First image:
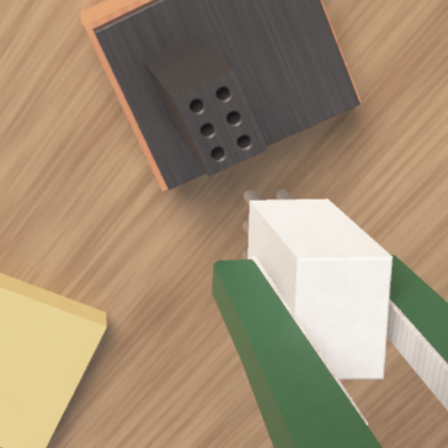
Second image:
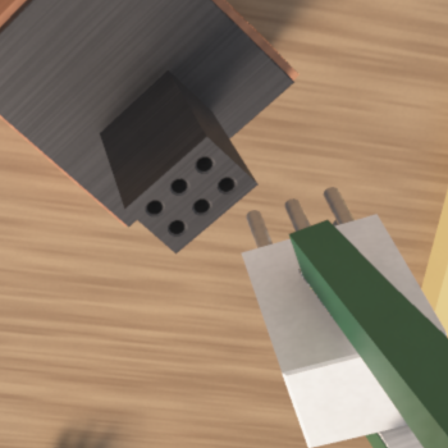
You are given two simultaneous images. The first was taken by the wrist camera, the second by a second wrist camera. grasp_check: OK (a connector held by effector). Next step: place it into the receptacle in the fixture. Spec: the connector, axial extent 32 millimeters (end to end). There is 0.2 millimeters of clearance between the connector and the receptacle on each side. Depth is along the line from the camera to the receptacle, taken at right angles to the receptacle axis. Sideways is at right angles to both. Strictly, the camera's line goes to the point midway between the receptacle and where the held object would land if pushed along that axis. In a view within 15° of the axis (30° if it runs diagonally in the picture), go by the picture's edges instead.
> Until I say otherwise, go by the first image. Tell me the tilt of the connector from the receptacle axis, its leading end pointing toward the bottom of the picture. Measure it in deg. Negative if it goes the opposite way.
4.8
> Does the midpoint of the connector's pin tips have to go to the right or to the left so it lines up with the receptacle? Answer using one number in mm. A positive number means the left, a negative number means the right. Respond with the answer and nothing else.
3
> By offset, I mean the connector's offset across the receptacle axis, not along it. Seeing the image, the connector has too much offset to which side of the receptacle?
The right
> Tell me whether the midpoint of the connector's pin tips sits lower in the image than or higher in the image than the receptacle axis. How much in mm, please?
11 mm lower
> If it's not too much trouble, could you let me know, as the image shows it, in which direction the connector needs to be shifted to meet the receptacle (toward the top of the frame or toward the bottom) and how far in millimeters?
Toward the top of the frame, 11 mm
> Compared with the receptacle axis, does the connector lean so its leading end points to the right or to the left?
Right
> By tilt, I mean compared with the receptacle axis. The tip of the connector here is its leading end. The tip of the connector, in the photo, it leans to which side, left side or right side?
right
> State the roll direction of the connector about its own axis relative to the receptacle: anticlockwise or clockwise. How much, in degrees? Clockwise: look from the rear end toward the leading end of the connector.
24.3° clockwise
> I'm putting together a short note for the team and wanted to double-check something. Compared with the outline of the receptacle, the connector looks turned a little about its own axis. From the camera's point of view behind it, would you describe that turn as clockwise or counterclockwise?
Clockwise
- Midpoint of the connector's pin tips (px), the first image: (265, 225)
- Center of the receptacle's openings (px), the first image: (221, 124)
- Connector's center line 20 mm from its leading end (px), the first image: (307, 277)
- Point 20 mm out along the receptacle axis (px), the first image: (257, 165)
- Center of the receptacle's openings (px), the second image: (191, 197)
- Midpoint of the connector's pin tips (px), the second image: (297, 220)
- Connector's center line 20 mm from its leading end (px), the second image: (340, 317)
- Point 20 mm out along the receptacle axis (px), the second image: (224, 266)
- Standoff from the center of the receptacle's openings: 19 mm
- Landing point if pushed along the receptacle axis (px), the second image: (256, 159)
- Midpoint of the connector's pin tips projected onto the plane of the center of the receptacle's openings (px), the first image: (230, 180)
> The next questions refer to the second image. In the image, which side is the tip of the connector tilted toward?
Right
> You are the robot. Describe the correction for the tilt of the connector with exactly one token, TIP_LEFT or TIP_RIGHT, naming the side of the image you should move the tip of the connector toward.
TIP_LEFT
